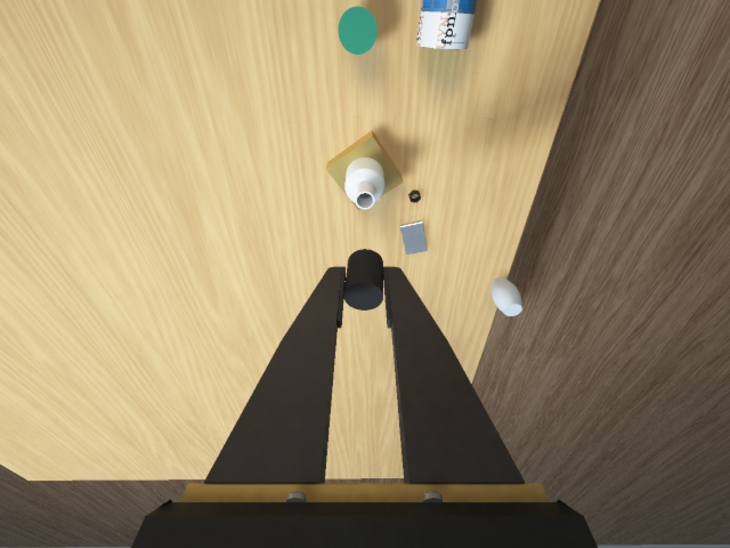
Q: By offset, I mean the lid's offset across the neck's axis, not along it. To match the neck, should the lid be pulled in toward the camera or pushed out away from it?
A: Pulled in

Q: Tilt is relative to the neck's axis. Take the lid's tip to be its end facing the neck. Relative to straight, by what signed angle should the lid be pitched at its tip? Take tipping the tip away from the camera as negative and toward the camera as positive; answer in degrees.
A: -3°

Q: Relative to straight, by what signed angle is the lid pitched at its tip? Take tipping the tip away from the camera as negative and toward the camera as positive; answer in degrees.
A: +3°
